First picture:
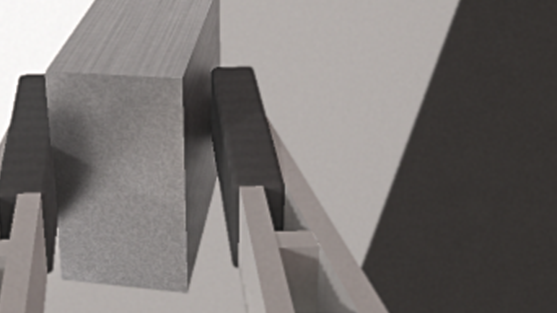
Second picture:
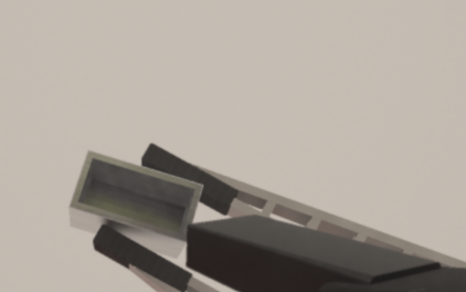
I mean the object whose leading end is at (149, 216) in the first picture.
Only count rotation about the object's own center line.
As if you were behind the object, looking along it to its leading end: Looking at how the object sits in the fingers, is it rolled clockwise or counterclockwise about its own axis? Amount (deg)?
clockwise, 13°
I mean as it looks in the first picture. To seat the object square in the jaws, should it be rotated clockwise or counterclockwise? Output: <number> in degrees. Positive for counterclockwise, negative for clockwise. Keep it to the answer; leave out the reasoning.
13
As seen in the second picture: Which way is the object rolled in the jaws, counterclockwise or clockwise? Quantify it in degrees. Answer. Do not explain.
counterclockwise, 13°
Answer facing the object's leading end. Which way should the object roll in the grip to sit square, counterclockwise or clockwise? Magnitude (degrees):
clockwise, 13°
